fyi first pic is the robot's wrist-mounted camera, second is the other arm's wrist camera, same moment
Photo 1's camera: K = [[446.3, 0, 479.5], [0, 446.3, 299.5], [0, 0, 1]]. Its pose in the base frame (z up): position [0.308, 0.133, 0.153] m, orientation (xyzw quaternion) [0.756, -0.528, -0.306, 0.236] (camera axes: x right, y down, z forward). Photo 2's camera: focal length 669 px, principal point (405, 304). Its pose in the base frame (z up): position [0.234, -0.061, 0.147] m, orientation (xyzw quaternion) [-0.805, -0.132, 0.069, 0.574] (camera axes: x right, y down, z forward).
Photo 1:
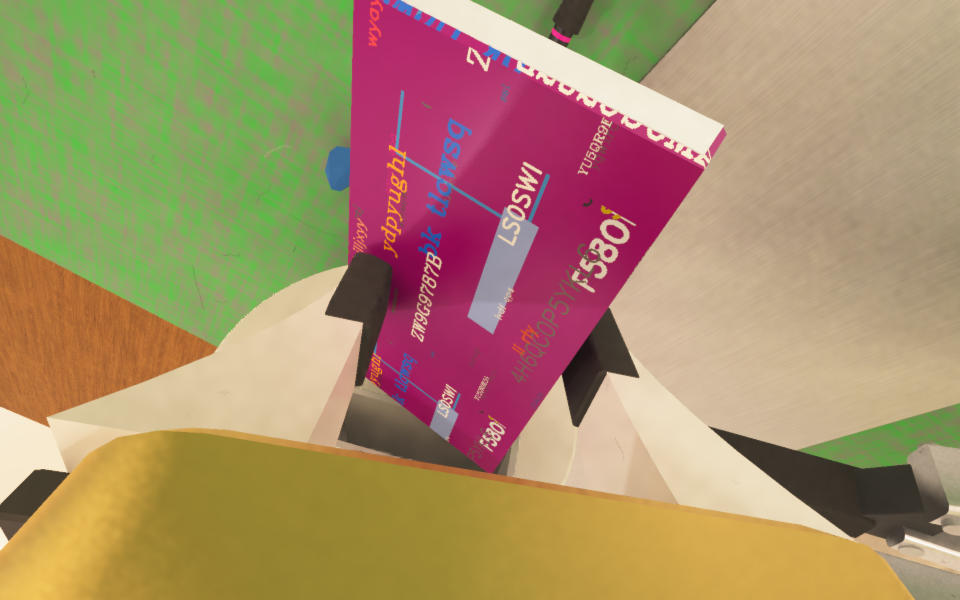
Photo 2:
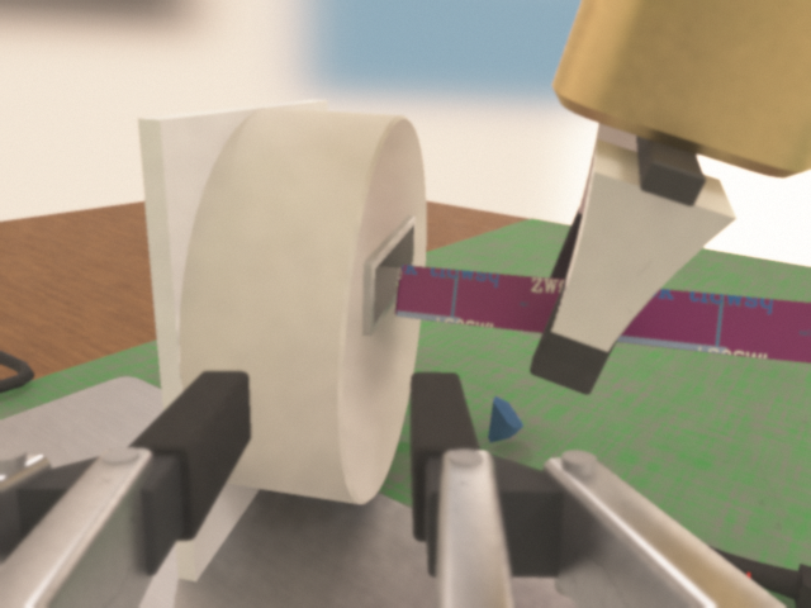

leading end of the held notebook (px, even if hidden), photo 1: (428, 401)
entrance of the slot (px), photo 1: (418, 435)
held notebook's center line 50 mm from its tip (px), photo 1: (460, 300)
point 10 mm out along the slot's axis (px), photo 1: (420, 420)
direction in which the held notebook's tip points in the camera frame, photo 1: [-0.23, 0.64, 0.73]
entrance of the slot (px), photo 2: (396, 269)
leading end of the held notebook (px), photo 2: (419, 296)
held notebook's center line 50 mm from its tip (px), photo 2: (581, 313)
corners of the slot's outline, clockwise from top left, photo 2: (414, 223), (412, 269), (373, 326), (375, 268)
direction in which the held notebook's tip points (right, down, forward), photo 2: [-0.96, -0.10, 0.25]
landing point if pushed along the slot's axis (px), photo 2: (395, 294)
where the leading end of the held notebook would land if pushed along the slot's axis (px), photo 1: (427, 413)
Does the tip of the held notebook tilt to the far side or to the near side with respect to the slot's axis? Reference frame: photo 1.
far side
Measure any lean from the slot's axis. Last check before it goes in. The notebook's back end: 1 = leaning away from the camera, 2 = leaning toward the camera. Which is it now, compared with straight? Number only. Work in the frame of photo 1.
2
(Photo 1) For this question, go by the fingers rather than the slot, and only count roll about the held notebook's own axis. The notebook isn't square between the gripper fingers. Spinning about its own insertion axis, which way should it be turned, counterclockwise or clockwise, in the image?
counterclockwise
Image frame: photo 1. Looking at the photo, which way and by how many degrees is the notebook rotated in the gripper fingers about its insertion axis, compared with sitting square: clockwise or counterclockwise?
clockwise, 29.7°
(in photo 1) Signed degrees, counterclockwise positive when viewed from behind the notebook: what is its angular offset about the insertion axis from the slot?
-21.1
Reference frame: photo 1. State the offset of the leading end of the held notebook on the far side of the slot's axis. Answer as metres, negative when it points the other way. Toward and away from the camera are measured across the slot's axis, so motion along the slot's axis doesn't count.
0.0080
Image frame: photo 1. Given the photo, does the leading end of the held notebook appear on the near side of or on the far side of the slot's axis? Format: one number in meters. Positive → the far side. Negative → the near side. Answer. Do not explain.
0.0080
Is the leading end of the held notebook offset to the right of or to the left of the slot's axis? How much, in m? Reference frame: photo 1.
right, 0.0018 m
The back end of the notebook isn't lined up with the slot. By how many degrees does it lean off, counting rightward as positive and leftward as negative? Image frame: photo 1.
+4.5°
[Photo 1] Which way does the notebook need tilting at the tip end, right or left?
Right
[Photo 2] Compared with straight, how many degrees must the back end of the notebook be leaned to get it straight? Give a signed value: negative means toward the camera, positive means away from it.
+5.0°
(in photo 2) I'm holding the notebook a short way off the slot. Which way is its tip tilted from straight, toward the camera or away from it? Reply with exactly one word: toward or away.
away
